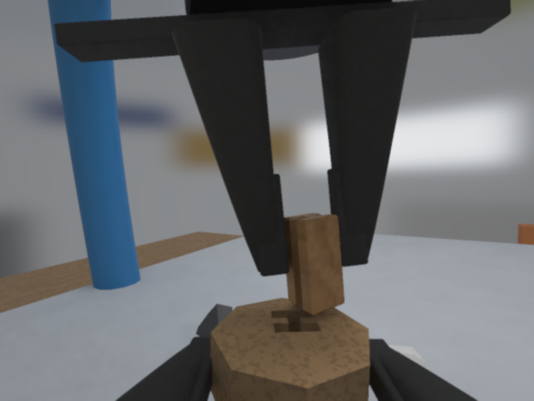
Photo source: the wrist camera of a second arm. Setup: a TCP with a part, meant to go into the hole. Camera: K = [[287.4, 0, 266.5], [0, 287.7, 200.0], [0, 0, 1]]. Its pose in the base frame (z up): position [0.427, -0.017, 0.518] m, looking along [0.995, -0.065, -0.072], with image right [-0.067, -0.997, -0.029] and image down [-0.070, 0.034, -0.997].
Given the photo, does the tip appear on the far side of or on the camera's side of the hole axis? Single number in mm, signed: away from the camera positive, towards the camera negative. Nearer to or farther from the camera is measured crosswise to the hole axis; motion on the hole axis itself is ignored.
7.0
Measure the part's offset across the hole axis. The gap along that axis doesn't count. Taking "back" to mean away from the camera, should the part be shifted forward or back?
forward
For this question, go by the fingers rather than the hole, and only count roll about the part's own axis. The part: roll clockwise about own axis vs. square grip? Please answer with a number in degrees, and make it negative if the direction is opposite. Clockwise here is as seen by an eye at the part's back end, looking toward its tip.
-25
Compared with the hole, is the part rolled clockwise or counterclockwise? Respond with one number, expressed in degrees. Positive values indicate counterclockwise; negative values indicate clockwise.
25
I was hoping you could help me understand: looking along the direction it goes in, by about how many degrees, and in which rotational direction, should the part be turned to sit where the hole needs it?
25° clockwise
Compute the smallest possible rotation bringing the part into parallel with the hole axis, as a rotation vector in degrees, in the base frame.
[6, -1, 0]
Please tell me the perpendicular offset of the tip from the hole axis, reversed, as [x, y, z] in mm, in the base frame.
[-5.6, 7.5, 0.3]
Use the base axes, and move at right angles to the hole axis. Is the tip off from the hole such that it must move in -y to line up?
No
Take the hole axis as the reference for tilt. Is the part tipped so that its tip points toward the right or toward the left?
Its tip points toward the right.
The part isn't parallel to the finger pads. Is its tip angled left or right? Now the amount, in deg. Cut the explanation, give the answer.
Left, 1°
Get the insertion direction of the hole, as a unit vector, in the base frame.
[0.01, 0.04, -1.00]
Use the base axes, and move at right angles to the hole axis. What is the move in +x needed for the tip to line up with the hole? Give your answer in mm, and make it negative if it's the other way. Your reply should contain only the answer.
-5.6
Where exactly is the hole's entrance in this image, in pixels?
(294, 320)
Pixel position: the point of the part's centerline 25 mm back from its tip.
(309, 222)
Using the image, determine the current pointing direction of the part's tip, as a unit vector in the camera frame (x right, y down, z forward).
[0.09, 0.99, 0.07]
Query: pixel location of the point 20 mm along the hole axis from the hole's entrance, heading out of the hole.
(295, 250)
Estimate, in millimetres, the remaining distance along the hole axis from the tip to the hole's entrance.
2.2 mm
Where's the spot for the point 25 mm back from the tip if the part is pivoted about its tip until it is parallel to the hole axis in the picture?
(318, 222)
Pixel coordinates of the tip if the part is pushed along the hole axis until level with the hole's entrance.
(315, 310)
